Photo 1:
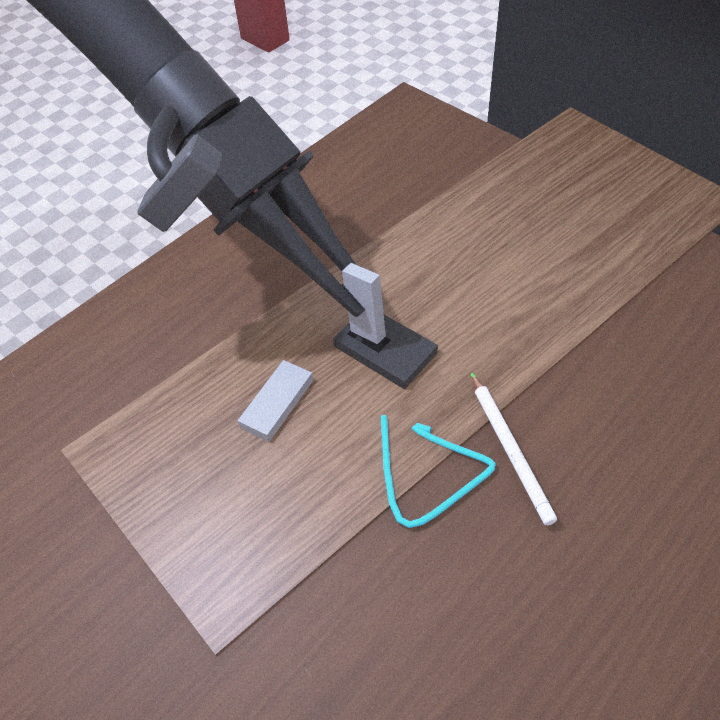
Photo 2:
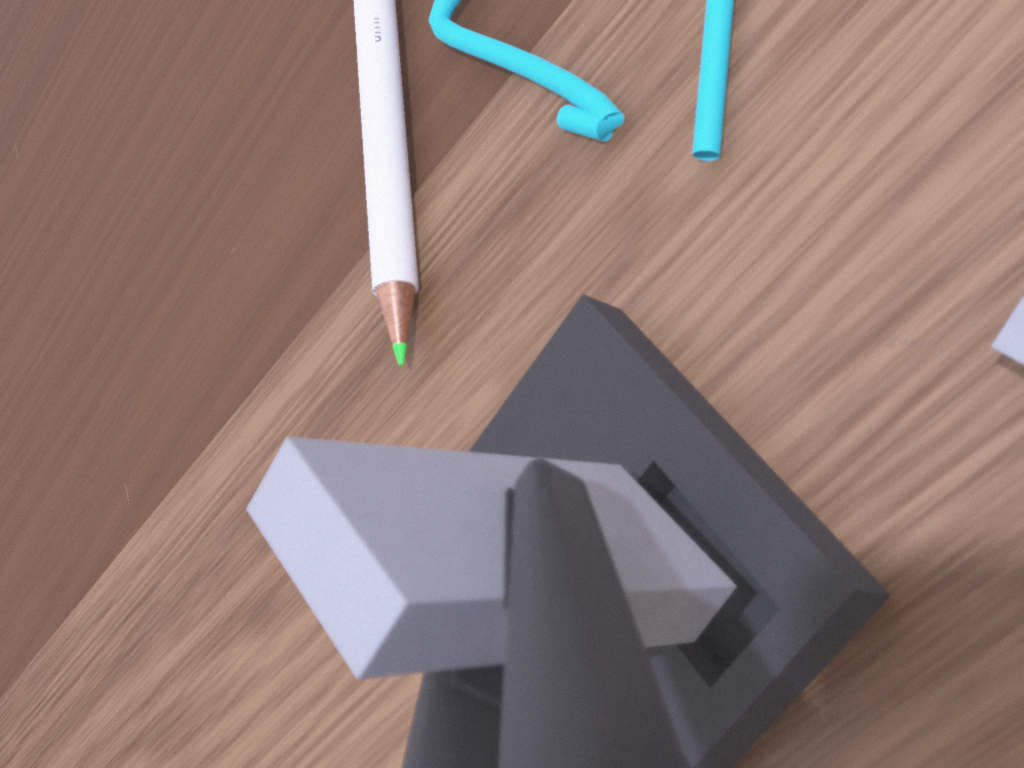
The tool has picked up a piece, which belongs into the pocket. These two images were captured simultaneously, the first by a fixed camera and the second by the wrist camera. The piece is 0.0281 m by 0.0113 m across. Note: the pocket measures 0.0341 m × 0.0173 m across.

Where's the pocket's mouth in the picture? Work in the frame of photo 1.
(368, 336)

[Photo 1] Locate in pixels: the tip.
(368, 333)

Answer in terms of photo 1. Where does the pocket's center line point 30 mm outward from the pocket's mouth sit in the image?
(367, 314)

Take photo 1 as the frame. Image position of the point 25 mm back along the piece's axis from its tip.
(365, 312)

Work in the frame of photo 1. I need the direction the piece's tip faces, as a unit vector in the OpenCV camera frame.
[0.09, 0.67, 0.73]

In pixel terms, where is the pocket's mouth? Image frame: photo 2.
(680, 569)

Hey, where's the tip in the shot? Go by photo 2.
(656, 550)

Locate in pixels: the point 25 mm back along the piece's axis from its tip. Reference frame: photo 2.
(555, 551)

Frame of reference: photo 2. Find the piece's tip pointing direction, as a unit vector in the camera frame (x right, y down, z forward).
[0.66, 0.10, 0.75]

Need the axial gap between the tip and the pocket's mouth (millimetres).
7.4

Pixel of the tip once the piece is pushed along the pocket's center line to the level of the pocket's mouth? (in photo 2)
(683, 555)

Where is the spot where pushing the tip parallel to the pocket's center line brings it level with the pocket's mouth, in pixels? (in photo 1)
(368, 339)

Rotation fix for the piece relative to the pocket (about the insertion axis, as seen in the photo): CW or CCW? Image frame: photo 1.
CW

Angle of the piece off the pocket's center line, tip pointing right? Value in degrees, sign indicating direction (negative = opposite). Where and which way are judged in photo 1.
2

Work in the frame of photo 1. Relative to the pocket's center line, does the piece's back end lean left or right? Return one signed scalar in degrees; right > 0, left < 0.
-2

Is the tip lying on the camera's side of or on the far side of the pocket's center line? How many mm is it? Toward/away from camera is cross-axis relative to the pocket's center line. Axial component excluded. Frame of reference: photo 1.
2.3 mm to the camera's side

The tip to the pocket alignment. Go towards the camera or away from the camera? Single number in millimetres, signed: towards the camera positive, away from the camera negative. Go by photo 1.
-2.3

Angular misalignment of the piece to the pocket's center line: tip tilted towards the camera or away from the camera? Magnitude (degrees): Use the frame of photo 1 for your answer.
6 degrees towards

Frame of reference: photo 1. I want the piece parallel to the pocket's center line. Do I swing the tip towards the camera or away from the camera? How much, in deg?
6 degrees away

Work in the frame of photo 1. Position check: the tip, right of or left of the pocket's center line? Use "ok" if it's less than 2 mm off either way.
ok

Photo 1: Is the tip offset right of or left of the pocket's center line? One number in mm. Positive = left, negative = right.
0.4
